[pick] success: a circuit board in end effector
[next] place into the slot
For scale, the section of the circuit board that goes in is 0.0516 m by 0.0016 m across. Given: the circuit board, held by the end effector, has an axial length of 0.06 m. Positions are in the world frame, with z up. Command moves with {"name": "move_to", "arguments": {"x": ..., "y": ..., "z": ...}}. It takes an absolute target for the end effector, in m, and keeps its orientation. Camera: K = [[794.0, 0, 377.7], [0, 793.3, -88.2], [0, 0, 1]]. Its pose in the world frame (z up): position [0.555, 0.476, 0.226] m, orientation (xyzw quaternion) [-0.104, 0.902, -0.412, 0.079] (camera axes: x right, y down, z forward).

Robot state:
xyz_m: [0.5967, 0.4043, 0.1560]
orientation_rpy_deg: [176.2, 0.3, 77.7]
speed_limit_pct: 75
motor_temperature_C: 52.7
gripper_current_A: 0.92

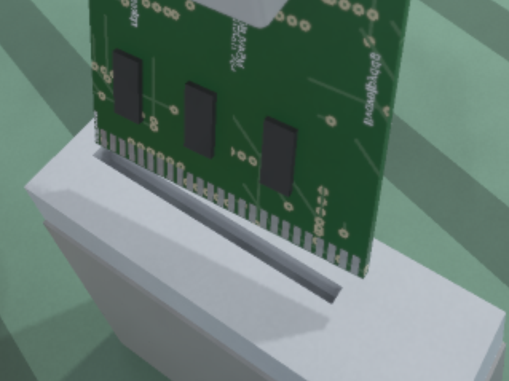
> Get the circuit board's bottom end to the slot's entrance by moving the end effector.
{"name": "move_to", "arguments": {"x": 0.6020, "y": 0.4025, "z": 0.1468}}
